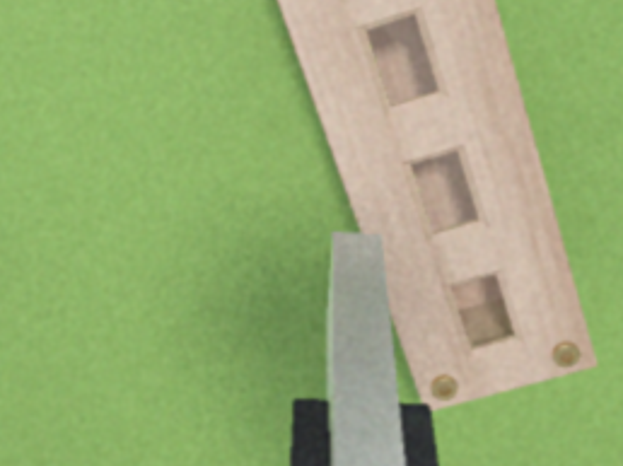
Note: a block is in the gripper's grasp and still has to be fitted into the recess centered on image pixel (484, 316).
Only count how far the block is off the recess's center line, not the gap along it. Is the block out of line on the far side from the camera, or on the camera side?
On the camera side, 28 mm.
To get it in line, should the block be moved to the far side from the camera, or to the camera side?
To the far side from the camera, 28 mm.
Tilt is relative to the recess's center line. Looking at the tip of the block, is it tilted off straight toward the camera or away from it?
Away
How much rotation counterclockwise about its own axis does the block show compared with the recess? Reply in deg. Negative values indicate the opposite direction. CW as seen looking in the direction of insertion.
-22
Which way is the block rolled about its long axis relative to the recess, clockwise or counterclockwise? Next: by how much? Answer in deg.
clockwise, 22°
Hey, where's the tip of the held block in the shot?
[354, 271]
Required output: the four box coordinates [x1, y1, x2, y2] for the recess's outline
[451, 277, 517, 353]
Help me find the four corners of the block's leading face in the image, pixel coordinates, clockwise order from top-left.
[332, 231], [381, 234], [375, 310], [327, 308]
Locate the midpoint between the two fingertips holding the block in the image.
[359, 431]
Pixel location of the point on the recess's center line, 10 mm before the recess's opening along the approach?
[490, 342]
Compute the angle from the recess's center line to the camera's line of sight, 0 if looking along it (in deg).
31°
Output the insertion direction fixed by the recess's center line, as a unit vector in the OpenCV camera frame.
[0.02, -0.45, 0.89]
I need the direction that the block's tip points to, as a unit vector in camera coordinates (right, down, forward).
[0.03, -0.39, 0.92]
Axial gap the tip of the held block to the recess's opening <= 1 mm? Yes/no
no
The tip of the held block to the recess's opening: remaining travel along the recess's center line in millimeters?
26 mm
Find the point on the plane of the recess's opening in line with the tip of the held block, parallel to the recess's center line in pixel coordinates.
[350, 207]
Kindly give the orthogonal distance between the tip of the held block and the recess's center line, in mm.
36 mm
